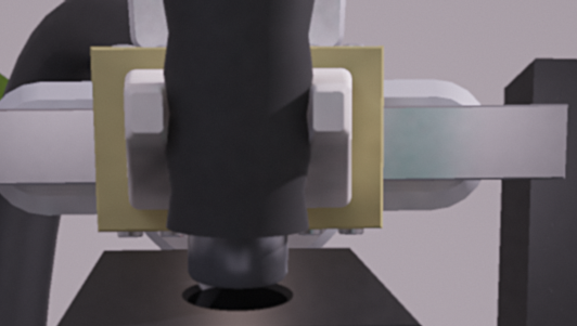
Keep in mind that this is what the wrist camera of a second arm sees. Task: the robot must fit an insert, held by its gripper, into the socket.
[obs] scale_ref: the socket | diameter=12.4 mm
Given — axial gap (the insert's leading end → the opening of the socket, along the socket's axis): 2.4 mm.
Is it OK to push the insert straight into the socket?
Yes. It's lined up and straight, so push it straight in.
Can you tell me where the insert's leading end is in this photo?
(237, 275)
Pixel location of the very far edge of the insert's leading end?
(237, 263)
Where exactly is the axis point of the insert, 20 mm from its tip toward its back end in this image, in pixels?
(238, 108)
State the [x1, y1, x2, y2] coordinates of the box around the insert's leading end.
[190, 263, 284, 288]
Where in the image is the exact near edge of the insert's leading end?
(237, 288)
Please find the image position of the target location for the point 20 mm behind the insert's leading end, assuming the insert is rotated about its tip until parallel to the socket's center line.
(237, 108)
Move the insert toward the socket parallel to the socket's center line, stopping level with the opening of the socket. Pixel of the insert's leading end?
(237, 293)
